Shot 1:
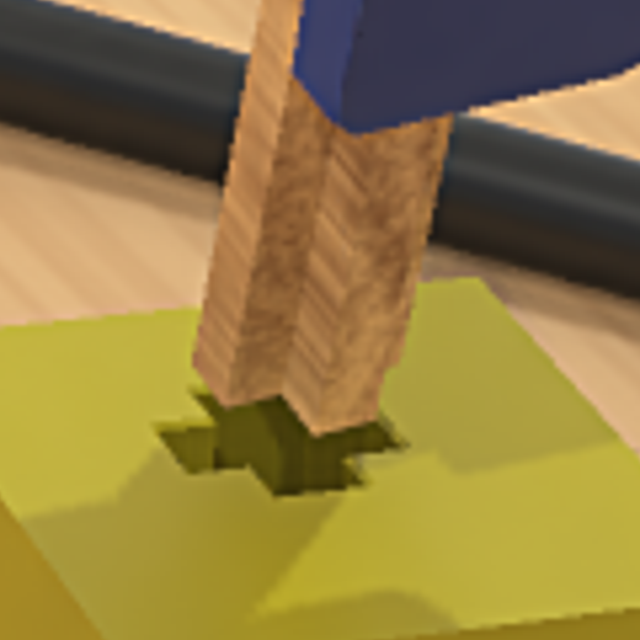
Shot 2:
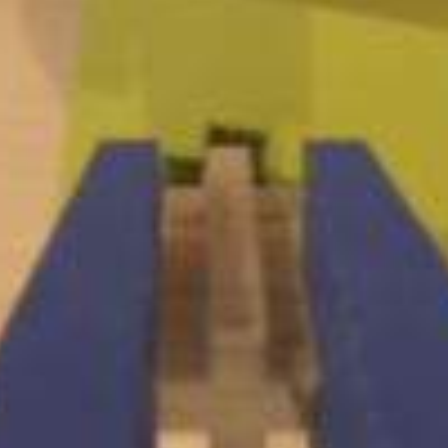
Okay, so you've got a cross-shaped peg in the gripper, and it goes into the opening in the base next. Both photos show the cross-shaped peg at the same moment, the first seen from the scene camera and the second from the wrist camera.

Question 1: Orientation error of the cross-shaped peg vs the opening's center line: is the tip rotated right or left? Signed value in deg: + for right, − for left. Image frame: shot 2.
-13
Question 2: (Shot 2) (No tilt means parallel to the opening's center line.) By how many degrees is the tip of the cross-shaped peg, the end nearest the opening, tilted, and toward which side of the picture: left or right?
13° to the left
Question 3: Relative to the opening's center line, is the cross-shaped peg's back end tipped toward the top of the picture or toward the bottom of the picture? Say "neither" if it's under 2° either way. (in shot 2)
down
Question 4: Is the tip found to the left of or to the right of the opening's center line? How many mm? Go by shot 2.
0.8 mm right
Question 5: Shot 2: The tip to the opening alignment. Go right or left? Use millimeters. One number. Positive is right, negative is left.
-0.8
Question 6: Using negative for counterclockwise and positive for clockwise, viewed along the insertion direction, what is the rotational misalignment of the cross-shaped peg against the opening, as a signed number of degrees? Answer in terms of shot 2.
-9°
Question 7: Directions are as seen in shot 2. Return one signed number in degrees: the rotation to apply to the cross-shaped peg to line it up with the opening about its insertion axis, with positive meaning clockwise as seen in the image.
9
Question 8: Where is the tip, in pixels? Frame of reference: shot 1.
(294, 370)
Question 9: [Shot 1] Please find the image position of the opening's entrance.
(280, 436)
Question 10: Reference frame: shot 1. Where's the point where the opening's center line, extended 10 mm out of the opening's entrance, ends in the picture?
(299, 240)
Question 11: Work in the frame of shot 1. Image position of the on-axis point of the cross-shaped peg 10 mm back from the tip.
(329, 201)
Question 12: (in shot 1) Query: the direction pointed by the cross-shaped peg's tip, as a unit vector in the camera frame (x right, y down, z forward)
[-0.19, 0.79, 0.58]
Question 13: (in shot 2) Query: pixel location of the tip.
(226, 207)
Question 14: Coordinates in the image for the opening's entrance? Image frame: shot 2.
(226, 196)
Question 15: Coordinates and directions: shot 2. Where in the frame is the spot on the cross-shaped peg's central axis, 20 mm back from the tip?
(230, 280)
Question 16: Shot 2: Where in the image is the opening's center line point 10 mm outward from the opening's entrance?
(196, 221)
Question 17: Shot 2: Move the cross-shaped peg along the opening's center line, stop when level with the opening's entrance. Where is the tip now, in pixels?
(237, 198)
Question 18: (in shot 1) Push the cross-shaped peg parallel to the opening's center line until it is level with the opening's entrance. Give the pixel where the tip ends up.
(287, 444)
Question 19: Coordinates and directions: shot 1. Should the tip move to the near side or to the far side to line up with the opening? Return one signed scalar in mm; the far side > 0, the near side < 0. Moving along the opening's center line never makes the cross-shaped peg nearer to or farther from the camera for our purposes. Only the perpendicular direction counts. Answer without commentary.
+0.7
